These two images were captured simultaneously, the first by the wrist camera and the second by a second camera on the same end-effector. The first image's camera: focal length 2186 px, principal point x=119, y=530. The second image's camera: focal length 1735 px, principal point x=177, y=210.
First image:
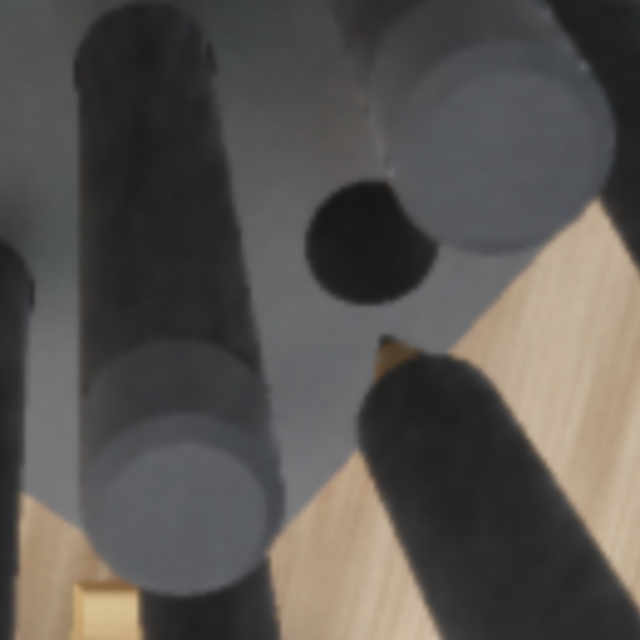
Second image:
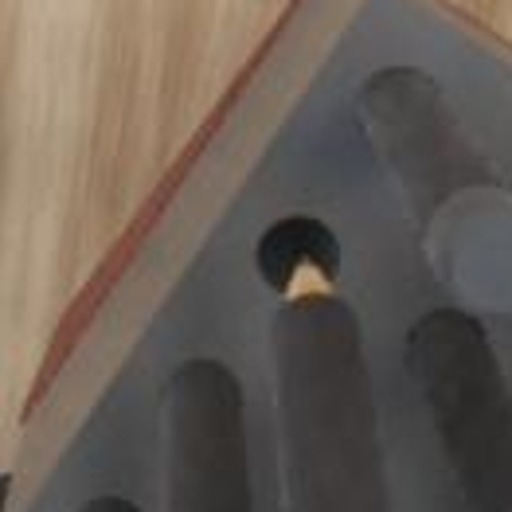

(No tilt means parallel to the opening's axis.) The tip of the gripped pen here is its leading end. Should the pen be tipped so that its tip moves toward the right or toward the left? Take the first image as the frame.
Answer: Its tip should move toward the right.
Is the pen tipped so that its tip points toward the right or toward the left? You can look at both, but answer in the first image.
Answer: Its tip points toward the left.
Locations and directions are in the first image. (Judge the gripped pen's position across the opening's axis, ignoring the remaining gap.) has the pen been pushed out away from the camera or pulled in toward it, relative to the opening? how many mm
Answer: pushed out away from the camera, 2.6 mm
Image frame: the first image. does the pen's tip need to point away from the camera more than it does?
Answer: no
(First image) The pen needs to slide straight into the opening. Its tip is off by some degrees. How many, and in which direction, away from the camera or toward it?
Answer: 7 degrees, away from the camera.
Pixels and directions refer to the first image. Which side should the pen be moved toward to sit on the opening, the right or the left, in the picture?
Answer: right
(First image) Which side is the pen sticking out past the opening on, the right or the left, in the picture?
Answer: left
